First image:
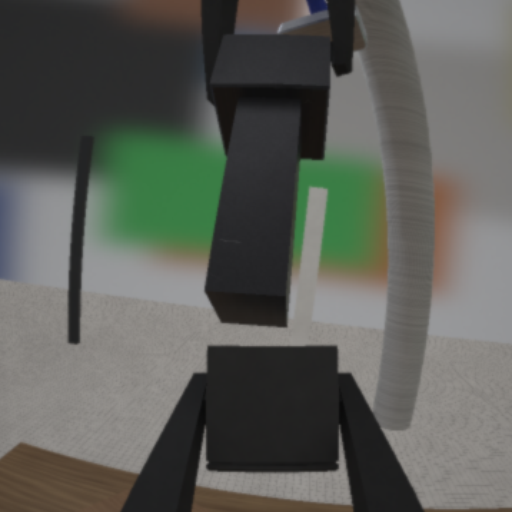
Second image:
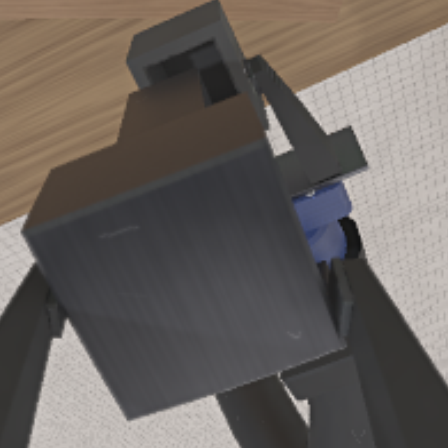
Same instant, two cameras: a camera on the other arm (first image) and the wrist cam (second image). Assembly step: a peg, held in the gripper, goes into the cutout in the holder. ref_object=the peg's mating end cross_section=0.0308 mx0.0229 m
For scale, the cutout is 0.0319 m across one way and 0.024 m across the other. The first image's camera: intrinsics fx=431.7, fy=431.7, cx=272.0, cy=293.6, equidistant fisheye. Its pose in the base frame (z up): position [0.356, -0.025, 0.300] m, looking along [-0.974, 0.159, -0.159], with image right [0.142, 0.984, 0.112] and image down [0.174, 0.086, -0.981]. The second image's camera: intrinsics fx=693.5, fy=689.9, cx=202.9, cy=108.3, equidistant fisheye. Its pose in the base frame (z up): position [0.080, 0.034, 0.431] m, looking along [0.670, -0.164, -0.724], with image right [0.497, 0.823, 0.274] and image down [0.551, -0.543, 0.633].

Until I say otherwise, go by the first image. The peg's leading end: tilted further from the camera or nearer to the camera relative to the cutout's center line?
Nearer

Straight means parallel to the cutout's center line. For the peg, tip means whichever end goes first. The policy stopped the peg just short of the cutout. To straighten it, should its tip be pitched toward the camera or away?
Its tip should be pitched away from the camera.

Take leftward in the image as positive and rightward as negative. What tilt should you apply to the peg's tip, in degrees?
-5°

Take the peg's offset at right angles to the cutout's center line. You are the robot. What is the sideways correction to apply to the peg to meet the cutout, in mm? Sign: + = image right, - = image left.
+7.1 mm

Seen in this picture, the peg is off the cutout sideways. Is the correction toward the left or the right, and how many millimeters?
Toward the right, 7.1 mm

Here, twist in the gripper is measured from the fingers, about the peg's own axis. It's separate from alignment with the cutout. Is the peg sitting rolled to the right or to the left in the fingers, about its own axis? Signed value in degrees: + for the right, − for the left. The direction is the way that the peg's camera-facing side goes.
+21

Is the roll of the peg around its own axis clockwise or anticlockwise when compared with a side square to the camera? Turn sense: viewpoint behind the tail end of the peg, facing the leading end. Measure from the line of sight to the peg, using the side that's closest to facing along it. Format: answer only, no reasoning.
Clockwise
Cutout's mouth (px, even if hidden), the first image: x=272, y=354
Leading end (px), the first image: x=249, y=311
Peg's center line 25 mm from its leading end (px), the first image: x=257, y=239
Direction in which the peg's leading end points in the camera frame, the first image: [-0.09, 0.93, -0.35]
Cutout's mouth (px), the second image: x=199, y=96
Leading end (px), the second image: x=181, y=124
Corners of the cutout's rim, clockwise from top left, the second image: x=145, y=69, x=212, y=40, x=251, y=122, x=186, y=148
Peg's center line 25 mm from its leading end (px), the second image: x=182, y=147
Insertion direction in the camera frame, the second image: [-0.01, -0.38, 0.93]
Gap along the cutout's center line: 13.3 mm
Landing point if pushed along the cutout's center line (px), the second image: x=182, y=108
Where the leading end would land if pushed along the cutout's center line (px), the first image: x=249, y=353
